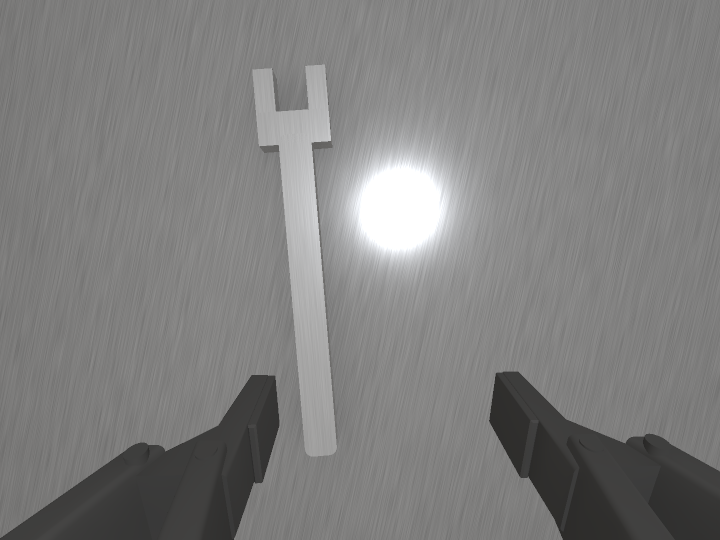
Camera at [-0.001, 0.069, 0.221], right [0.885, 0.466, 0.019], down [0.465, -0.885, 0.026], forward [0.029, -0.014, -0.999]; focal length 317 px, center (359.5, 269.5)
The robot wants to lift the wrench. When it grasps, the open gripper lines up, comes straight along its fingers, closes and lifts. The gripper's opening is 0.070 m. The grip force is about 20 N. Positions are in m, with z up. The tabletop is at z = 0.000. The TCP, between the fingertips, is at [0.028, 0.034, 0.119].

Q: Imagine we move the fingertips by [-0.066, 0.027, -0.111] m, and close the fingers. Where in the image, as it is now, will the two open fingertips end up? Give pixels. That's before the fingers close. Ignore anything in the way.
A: [248, 247] and [353, 247]

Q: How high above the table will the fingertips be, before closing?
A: 0.008 m

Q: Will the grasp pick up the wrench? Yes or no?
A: Yes

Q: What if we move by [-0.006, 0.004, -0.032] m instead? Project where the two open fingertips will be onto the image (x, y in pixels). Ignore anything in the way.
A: [287, 353] and [450, 351]

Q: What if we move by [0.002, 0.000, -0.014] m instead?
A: [292, 385] and [479, 383]

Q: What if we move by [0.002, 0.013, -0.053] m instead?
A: [320, 331] and [462, 329]

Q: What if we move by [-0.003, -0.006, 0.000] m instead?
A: [260, 413] and [474, 409]

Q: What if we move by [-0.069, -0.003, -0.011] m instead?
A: [106, 306] and [305, 304]

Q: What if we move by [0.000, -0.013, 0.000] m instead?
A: [259, 435] and [473, 431]

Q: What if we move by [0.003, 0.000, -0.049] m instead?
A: [308, 358] and [453, 356]

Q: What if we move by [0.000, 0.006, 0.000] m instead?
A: [286, 383] and [500, 380]
